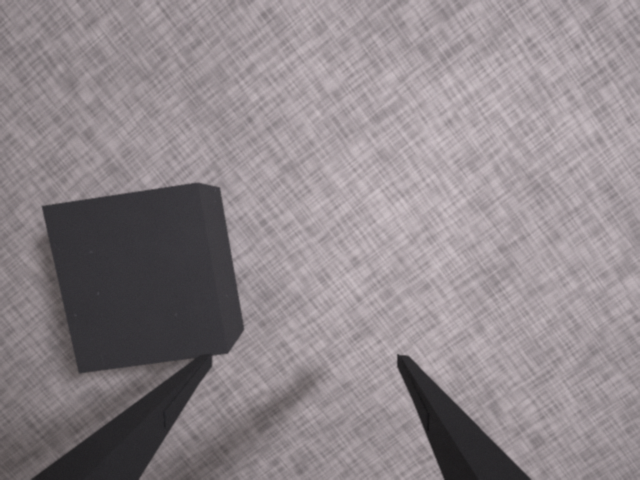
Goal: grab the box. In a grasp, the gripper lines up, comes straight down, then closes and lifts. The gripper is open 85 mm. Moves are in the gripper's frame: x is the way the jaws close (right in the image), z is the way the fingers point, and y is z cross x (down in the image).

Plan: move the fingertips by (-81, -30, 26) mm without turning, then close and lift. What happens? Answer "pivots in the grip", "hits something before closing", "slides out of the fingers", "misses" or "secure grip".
secure grip
